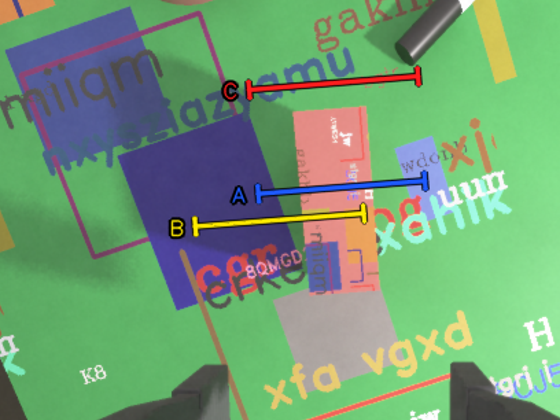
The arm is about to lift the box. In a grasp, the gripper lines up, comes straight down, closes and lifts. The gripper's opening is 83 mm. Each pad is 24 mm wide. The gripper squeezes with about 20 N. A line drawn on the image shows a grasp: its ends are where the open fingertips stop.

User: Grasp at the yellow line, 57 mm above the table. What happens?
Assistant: A finger hits the box on the way in.
